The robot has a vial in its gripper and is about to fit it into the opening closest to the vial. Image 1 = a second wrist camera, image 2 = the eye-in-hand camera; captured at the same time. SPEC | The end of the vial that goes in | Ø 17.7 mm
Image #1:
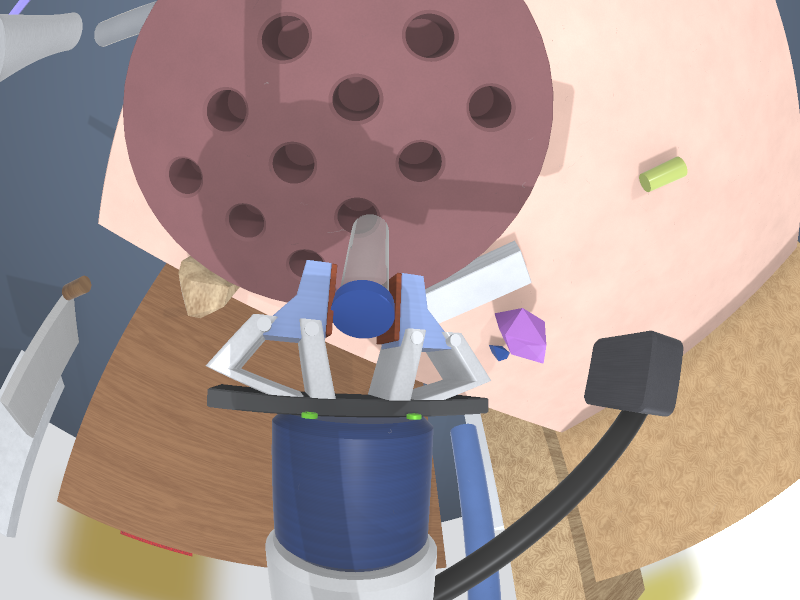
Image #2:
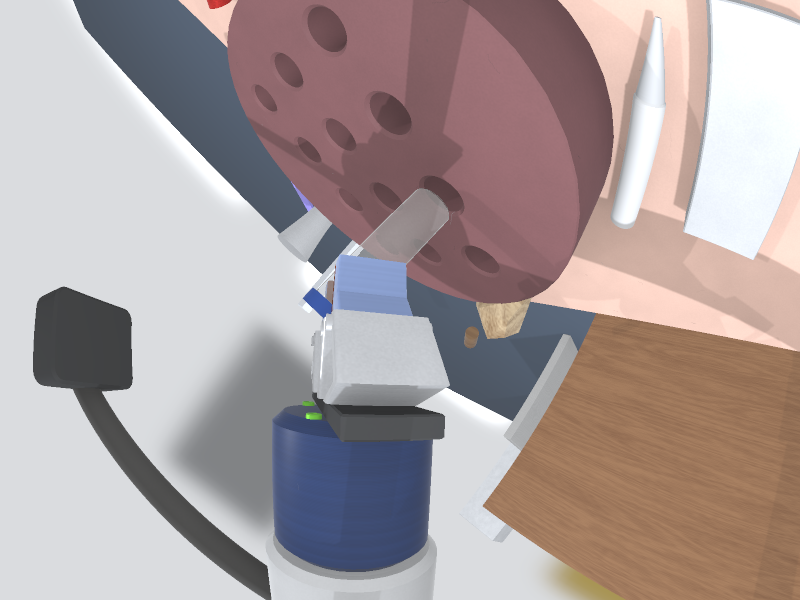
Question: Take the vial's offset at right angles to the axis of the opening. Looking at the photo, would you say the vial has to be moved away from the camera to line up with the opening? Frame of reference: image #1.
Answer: No
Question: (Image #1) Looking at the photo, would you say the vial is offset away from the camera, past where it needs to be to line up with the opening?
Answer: Yes
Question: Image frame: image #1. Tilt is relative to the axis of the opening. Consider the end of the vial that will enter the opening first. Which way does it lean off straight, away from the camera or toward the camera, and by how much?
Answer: Away from the camera, 4°
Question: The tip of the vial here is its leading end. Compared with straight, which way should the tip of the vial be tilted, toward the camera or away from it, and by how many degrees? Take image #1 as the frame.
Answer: Toward the camera, 4°
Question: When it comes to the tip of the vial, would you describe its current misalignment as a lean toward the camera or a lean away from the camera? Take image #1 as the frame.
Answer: Away
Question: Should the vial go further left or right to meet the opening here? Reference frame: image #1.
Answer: left
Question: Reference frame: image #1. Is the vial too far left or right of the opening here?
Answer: right
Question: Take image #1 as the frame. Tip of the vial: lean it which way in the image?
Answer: Left
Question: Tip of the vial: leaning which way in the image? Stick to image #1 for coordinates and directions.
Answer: Right
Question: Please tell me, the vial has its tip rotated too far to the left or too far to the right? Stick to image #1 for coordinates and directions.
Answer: Too far to the right.
